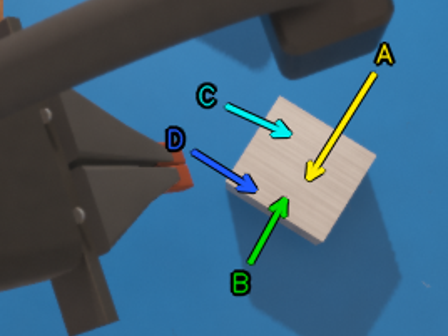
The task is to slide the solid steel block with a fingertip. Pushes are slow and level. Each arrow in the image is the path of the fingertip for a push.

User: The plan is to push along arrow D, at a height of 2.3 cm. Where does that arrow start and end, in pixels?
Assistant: From [194, 152] to [253, 189]

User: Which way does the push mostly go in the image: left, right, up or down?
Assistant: right

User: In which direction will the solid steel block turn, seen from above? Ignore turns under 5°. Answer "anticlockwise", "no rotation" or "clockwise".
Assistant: anticlockwise
